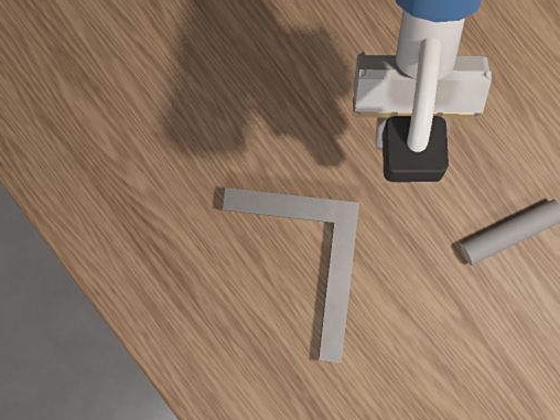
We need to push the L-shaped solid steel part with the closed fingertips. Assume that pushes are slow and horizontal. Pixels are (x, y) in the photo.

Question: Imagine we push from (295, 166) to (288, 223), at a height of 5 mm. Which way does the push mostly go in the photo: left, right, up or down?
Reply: down

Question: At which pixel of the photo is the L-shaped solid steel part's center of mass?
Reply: (314, 250)

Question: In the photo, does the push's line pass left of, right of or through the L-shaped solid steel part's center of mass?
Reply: Left of it

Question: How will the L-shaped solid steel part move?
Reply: It slides, and turns counterclockwise by about 10° (seen from above).
